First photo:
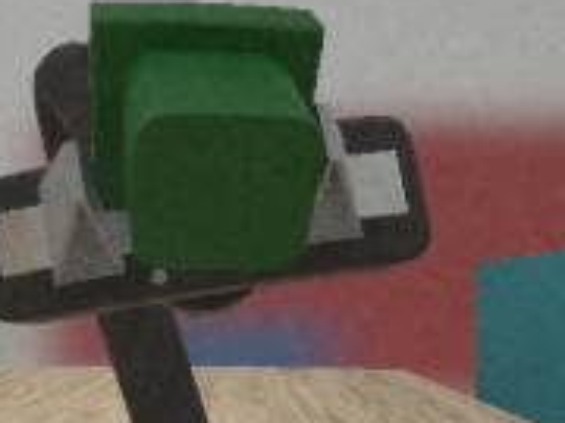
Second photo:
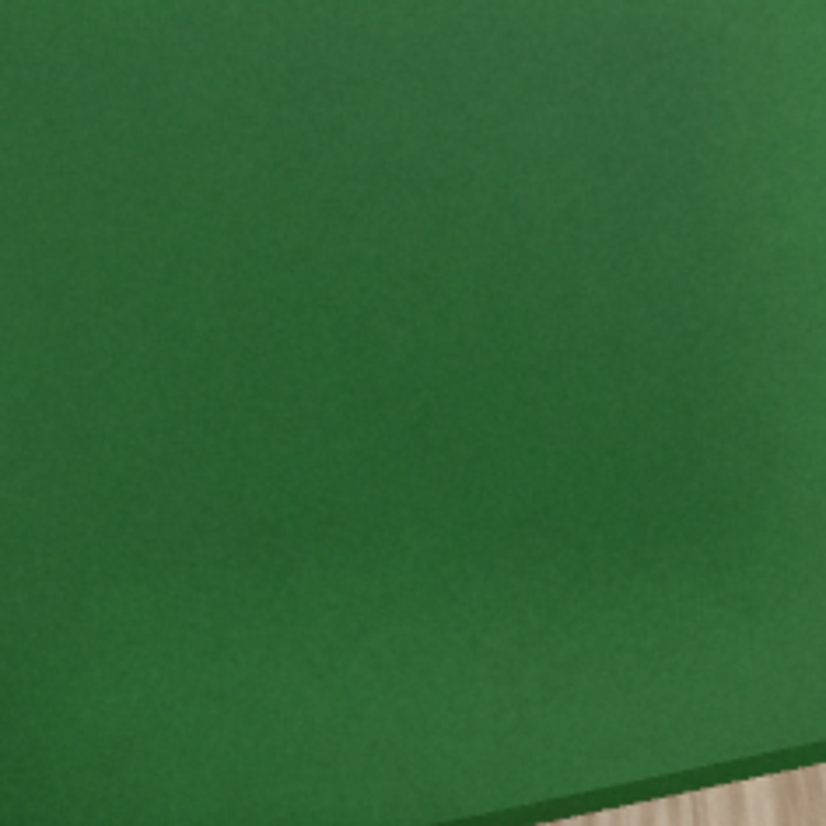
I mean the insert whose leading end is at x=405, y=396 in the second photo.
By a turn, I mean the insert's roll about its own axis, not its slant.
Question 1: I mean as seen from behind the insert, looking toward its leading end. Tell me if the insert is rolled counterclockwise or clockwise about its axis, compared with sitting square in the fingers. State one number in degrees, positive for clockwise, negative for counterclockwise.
-12
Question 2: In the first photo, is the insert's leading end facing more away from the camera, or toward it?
toward
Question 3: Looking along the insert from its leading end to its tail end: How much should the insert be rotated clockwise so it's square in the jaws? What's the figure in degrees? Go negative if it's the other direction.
-12
